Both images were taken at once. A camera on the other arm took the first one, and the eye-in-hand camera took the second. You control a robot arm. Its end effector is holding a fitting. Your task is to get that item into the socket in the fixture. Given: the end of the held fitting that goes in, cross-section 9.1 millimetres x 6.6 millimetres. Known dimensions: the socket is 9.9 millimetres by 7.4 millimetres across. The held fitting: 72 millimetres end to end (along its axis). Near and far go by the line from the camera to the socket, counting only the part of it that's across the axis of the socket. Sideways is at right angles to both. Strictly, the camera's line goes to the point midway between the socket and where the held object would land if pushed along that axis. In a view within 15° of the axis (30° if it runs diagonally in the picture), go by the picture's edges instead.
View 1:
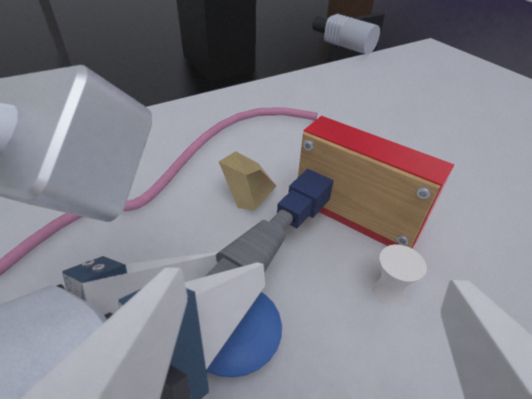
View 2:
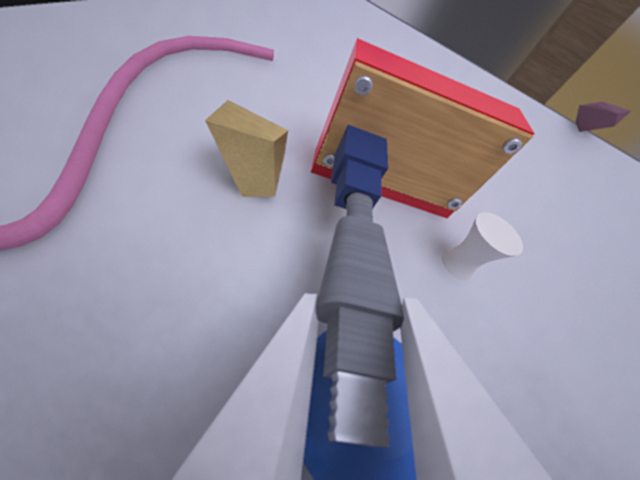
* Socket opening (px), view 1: (287, 216)
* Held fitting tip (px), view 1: (286, 215)
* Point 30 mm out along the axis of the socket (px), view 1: (253, 250)
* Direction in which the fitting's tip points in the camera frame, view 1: [0.57, -0.55, 0.61]
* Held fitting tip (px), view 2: (359, 200)
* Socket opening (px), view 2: (357, 201)
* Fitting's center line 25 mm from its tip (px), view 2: (359, 258)
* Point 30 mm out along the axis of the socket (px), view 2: (353, 270)
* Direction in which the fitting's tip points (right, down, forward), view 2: [0.09, -0.78, 0.62]
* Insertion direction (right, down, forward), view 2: [0.11, -0.78, 0.62]
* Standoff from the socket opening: 0.15 cm
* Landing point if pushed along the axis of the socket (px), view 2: (359, 197)
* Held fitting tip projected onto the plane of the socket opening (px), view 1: (287, 214)
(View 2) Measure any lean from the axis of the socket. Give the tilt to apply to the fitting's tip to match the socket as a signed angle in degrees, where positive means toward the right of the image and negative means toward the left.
+2°
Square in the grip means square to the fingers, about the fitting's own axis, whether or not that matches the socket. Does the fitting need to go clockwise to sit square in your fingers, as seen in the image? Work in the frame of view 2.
No
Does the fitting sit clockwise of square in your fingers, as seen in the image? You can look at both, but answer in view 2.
Yes
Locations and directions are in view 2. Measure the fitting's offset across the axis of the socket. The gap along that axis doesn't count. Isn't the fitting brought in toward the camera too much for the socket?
Yes
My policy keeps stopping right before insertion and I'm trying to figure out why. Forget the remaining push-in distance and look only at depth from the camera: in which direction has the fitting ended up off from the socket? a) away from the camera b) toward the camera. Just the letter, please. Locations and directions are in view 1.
b
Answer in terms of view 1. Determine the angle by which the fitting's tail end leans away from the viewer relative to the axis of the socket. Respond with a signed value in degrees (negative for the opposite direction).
-1
